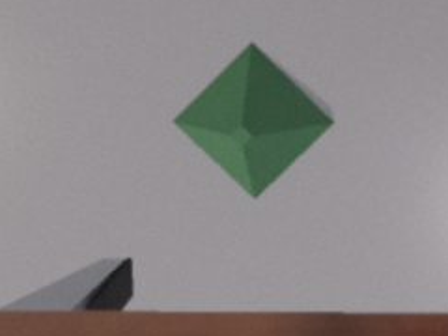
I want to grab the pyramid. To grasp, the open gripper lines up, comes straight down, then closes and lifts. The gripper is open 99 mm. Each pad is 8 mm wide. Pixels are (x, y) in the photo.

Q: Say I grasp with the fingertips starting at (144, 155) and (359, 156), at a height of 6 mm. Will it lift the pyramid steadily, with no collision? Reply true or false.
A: false
